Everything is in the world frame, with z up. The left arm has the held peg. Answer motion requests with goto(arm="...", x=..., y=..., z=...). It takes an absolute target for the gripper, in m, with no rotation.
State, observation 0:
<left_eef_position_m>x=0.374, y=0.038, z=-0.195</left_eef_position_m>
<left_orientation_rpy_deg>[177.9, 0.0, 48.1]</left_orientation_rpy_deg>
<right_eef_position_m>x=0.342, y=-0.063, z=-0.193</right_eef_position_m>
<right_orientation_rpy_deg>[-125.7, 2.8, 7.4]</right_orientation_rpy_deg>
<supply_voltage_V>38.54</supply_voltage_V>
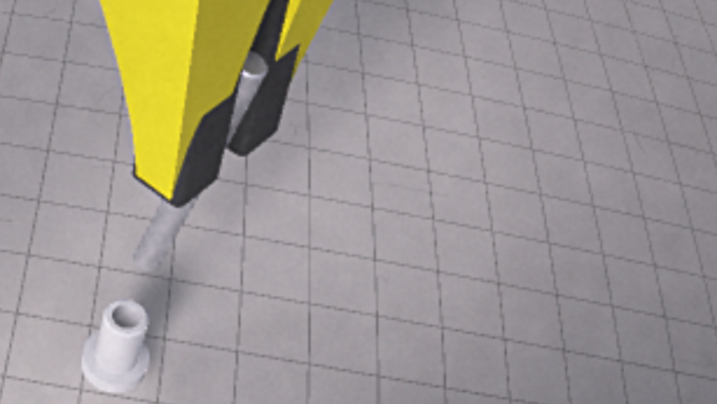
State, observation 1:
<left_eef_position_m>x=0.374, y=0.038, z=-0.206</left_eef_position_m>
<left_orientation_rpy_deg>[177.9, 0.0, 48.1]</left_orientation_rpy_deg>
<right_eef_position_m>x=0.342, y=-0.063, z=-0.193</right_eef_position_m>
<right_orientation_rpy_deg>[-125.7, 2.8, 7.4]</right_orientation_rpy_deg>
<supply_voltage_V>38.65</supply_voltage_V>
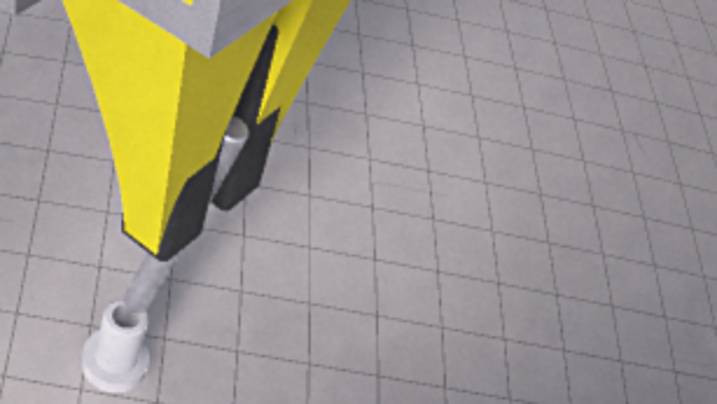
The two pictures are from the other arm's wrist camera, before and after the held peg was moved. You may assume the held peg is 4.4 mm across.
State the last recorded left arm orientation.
[177.9, 0.0, 48.1]
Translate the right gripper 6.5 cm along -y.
goto(arm="right", x=0.342, y=-0.128, z=-0.193)
